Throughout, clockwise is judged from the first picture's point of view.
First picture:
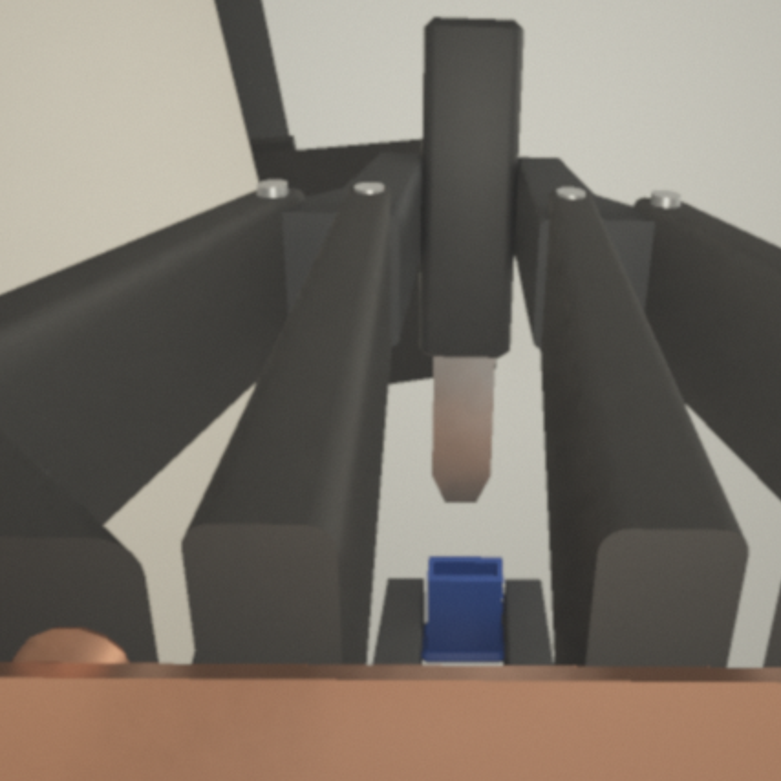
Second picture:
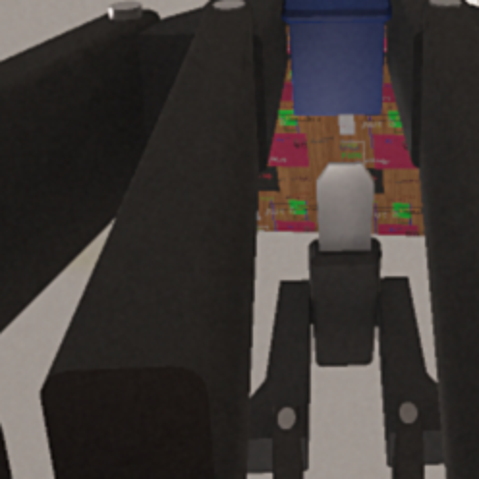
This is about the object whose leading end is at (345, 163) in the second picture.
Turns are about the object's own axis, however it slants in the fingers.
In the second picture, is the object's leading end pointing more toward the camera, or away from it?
toward

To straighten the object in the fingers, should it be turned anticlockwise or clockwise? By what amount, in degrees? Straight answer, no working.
0.0 deg
